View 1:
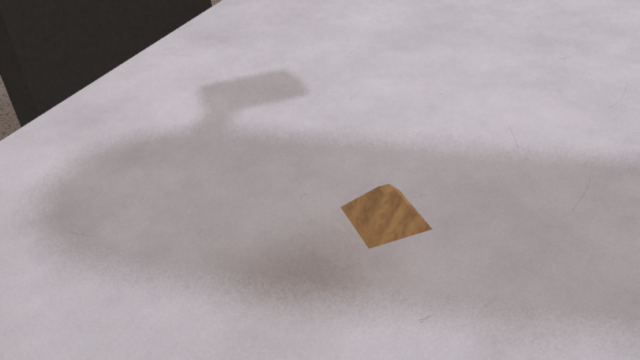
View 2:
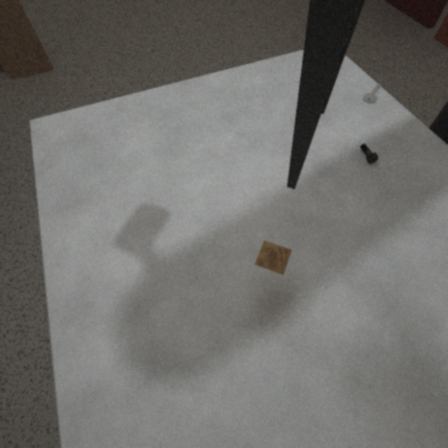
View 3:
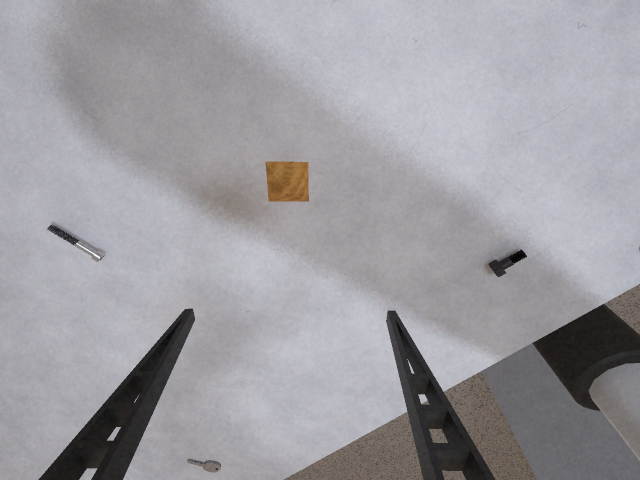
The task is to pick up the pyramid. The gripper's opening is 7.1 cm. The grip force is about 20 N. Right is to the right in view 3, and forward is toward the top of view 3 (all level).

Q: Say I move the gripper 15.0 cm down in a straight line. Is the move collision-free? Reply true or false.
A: false
